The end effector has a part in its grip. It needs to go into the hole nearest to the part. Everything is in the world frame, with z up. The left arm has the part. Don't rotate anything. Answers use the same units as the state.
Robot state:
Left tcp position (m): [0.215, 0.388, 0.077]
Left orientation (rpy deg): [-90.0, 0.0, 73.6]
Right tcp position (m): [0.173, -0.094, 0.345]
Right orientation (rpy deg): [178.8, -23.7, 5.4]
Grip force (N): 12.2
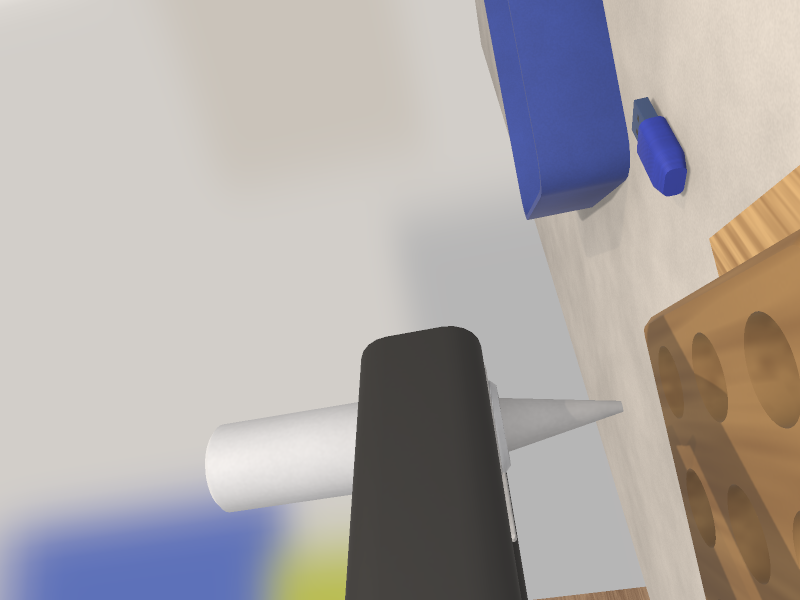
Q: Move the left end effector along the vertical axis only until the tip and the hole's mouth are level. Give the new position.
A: [0.215, 0.388, 0.063]
